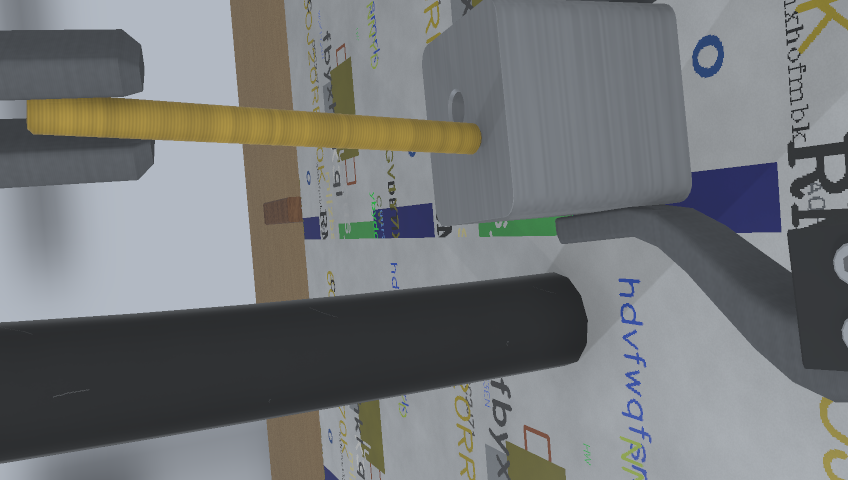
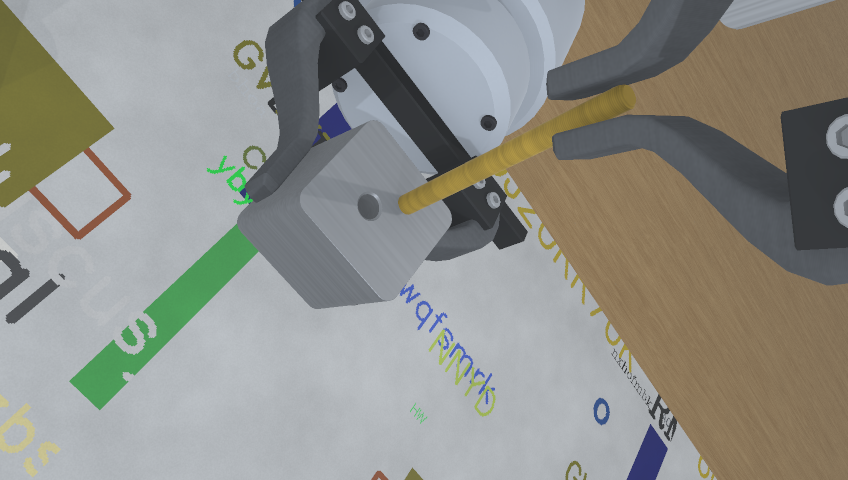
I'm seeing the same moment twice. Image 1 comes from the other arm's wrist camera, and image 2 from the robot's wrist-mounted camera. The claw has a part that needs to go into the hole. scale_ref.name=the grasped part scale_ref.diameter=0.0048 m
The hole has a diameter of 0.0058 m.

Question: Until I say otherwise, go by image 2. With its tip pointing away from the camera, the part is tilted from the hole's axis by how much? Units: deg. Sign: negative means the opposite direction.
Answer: -7

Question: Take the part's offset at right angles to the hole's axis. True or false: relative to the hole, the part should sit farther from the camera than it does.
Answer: False

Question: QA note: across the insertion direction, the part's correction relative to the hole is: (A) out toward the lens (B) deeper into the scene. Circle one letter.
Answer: A

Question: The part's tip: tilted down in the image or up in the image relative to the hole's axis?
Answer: Down

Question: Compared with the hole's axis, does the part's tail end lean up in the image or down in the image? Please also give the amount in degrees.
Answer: Up, 7°

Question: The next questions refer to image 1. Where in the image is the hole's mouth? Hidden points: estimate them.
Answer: [456, 109]

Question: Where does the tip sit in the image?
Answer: [475, 139]

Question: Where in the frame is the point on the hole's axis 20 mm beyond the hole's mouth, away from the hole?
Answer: [338, 112]

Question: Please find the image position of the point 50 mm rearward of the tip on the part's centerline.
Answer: [135, 119]

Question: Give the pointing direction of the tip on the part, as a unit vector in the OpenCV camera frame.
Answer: [0.87, -0.02, 0.50]

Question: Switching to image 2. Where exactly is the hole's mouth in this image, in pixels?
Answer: [369, 206]

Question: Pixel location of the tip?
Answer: [404, 205]

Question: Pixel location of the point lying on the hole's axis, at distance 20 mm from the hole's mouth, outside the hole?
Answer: [424, 190]

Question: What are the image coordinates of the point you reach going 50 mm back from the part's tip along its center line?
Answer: [576, 121]

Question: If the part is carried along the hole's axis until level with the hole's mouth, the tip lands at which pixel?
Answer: [403, 205]

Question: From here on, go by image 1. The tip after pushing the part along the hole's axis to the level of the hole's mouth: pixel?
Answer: [477, 138]
